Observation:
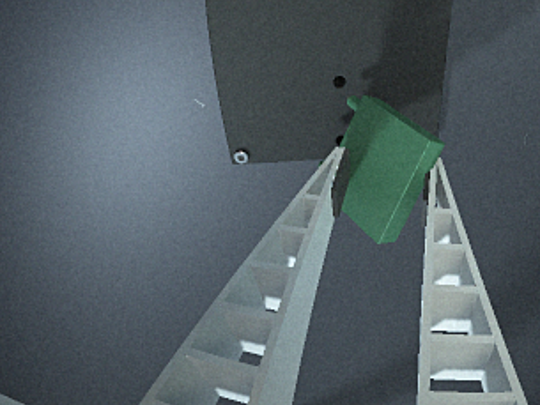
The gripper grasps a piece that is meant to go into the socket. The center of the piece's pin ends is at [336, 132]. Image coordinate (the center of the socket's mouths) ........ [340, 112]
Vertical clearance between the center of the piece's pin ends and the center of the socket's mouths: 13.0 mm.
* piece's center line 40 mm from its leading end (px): [400, 186]
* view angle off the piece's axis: 46.5°
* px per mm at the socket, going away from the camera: 2.0
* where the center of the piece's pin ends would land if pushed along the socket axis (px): [334, 115]
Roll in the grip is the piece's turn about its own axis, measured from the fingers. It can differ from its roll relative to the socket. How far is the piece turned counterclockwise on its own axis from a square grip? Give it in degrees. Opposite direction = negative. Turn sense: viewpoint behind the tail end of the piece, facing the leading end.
-32.1
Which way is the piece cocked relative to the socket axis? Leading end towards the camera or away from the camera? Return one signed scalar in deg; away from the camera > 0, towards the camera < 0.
-3.1
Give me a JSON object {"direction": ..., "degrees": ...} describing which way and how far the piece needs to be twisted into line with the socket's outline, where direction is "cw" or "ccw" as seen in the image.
{"direction": "ccw", "degrees": 31.4}
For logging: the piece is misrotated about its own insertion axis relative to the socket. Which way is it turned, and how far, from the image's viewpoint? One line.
clockwise 31.4 degrees
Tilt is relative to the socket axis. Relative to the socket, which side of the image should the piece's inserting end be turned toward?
Right
